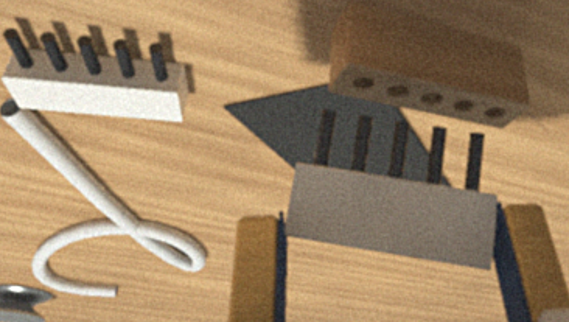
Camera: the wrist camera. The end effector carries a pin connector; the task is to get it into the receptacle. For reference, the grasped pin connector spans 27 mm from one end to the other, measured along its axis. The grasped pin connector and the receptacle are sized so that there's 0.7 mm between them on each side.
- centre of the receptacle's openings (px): [431, 99]
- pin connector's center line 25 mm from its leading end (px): [386, 242]
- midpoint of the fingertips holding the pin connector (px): [389, 222]
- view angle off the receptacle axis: 59°
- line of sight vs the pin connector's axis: 80°
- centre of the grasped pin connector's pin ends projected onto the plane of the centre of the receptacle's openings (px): [402, 100]

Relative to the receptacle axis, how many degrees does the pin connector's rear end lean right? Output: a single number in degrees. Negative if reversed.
-10

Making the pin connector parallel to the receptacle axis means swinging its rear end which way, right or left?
right

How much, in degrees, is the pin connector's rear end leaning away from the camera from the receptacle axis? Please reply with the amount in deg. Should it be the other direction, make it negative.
18

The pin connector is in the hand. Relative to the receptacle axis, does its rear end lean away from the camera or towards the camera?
away

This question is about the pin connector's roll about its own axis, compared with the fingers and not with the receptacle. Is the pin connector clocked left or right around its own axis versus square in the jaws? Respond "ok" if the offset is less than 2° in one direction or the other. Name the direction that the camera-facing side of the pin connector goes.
left

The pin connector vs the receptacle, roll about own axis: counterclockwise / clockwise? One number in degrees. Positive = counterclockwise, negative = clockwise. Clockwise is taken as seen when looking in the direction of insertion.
20
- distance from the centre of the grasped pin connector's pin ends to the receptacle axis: 6 mm
